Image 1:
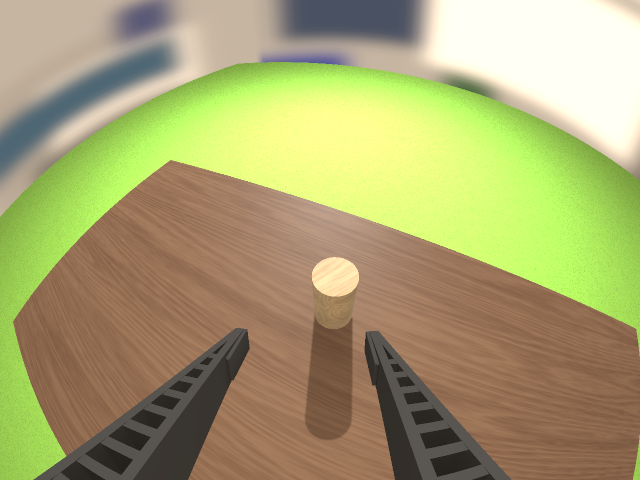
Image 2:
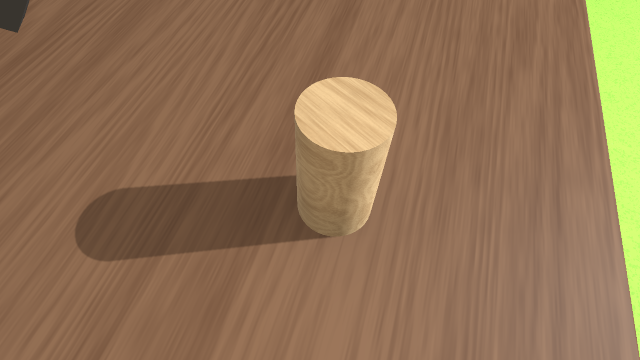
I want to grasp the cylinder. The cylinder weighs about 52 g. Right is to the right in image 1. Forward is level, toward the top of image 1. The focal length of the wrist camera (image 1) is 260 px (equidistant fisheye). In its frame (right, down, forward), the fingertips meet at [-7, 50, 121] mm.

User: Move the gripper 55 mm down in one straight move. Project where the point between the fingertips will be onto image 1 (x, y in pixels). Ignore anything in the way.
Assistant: [311, 367]

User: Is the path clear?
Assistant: Yes
